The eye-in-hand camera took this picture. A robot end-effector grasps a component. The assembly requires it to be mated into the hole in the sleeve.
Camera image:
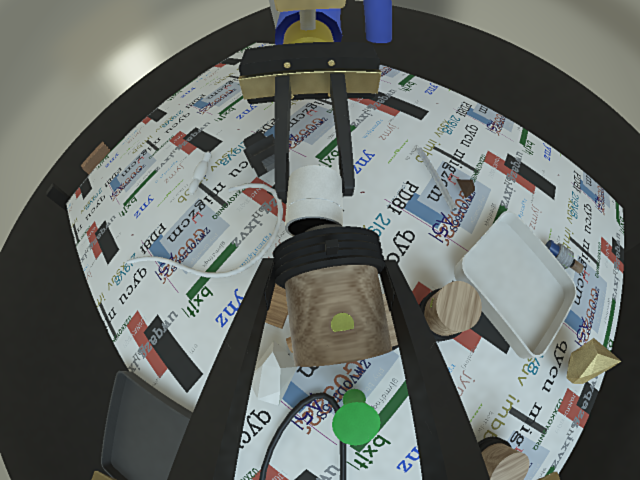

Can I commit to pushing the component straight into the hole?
No. Tilt the component's rear end 9° to the left, pivoting on its tip. Shift the component 5.1 mm to the left and 2.5 mm away from the viewer. Then push it straight in.
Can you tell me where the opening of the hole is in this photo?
(314, 229)
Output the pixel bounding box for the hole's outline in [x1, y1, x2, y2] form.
[287, 217, 340, 239]
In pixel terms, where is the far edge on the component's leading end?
(323, 242)
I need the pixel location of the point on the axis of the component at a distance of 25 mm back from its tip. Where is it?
(332, 283)
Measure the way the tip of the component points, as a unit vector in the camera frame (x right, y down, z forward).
[-0.14, -0.92, 0.37]
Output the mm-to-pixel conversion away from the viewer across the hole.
0.8
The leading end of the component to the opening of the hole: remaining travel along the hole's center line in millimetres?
3.5 mm
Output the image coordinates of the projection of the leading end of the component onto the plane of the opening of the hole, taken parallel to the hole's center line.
(324, 227)
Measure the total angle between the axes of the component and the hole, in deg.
9
